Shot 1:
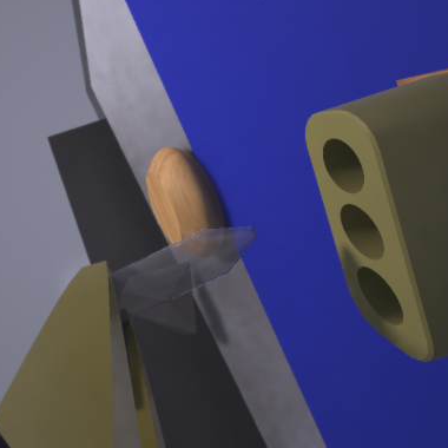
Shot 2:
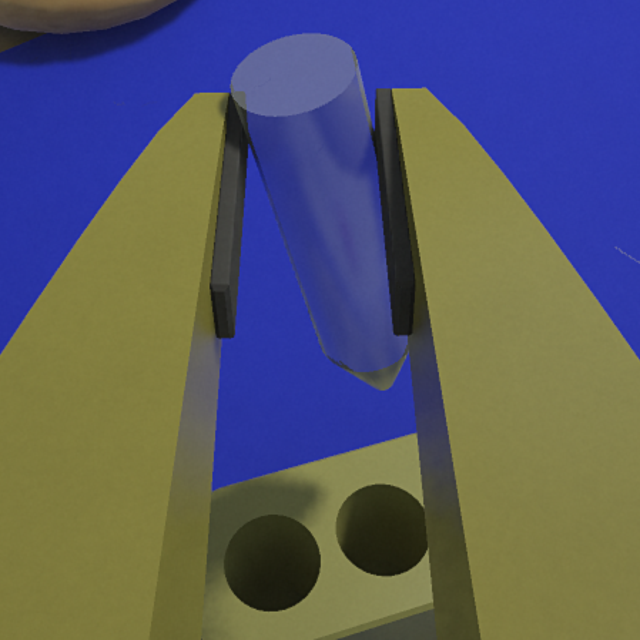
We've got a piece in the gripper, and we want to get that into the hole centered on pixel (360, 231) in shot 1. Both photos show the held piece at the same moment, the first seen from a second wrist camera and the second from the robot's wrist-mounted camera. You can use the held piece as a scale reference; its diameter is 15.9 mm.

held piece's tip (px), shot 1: (254,231)
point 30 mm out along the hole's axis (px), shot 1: (257,261)
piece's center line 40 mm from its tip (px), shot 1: (147,283)
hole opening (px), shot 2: (383,528)
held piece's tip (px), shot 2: (382,380)
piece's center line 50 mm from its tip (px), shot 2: (320,167)
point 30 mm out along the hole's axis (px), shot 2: (388,434)
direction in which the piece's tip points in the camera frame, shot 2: [0.23, 0.74, 0.64]
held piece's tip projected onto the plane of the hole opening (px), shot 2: (378,459)
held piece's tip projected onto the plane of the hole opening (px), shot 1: (329,209)
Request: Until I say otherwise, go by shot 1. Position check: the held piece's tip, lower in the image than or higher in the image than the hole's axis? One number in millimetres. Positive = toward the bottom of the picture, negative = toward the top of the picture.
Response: -9
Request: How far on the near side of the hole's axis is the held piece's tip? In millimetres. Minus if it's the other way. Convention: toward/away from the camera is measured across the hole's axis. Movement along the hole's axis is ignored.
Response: -10
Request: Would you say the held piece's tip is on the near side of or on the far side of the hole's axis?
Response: far side
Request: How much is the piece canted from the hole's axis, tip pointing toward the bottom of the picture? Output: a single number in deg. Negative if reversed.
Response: -9
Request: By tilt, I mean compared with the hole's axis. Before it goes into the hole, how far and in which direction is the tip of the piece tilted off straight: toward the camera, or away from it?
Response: 7° toward the camera
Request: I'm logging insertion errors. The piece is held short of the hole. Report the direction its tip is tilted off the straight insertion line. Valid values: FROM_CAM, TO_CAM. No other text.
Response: TO_CAM
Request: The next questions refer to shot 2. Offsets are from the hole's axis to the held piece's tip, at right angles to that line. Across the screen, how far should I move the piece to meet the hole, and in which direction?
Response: 1 mm to the right
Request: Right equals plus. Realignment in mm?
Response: 1 mm
